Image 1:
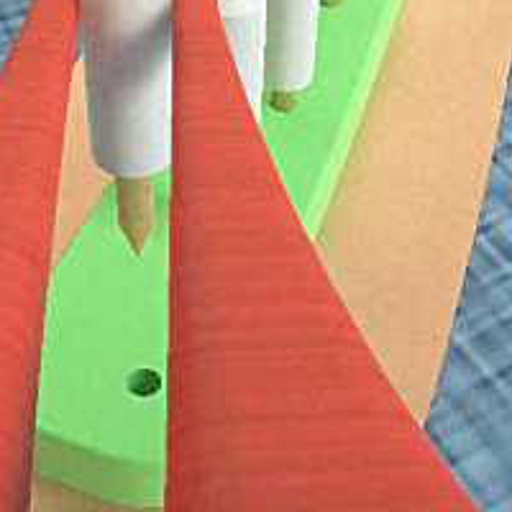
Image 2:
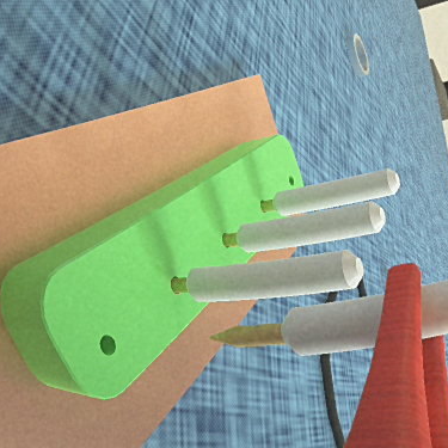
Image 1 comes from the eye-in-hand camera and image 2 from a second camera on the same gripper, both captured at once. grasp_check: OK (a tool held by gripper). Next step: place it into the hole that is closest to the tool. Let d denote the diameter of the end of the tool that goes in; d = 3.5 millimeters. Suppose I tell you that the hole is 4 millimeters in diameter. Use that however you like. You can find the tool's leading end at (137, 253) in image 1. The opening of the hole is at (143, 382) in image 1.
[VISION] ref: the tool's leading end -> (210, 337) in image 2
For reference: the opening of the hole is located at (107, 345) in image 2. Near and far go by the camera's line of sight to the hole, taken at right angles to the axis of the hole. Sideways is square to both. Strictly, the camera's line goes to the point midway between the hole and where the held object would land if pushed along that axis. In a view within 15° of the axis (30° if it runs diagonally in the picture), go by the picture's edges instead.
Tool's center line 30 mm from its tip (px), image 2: (386, 319)
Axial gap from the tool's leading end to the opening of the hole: 0.023 m
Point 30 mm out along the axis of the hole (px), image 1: (135, 235)
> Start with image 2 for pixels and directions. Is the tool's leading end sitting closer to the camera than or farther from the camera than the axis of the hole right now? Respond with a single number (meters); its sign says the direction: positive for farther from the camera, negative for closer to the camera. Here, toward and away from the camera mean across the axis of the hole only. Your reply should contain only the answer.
0.002
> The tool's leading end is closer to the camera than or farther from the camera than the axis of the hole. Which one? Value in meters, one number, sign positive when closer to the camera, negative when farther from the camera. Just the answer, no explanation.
-0.002
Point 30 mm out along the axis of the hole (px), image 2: (242, 352)
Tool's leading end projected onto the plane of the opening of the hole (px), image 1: (143, 361)
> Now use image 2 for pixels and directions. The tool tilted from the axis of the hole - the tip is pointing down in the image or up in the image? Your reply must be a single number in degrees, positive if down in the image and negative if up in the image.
2
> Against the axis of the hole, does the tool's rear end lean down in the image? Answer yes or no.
No
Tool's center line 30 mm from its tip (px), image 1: (127, 38)
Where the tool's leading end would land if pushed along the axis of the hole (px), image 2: (113, 332)
